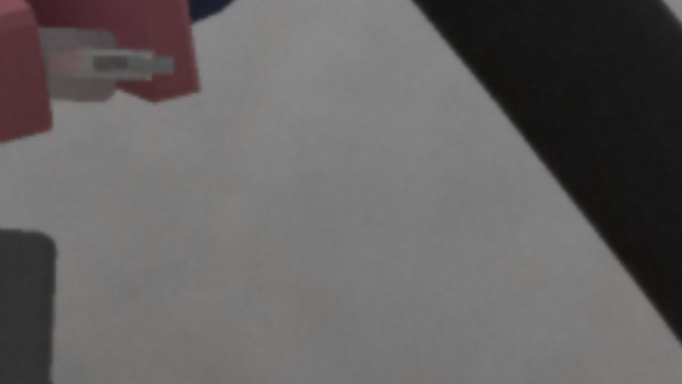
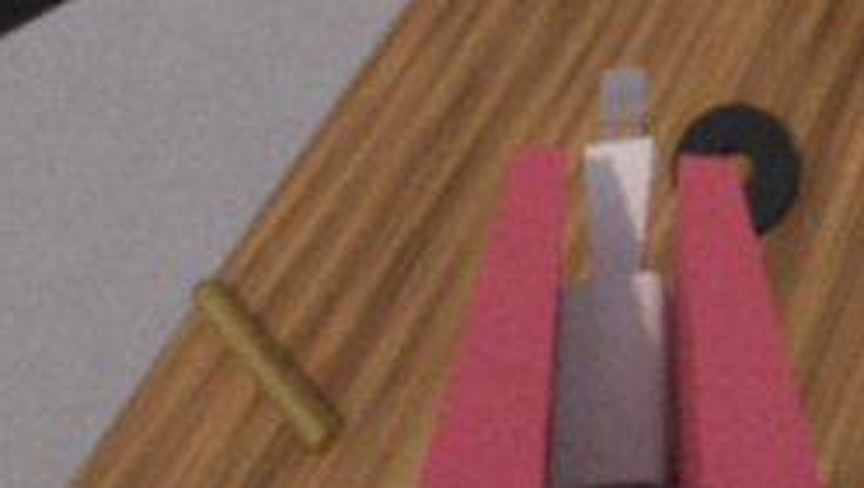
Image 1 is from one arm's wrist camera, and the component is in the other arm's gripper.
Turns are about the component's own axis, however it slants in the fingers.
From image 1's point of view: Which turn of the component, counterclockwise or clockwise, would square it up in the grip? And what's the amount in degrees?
counterclockwise, 16°
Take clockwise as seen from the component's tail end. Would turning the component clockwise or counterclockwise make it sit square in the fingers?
clockwise
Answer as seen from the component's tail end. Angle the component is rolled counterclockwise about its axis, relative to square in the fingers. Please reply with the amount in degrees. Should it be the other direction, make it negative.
+16
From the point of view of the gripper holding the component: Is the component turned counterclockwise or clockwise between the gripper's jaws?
counterclockwise
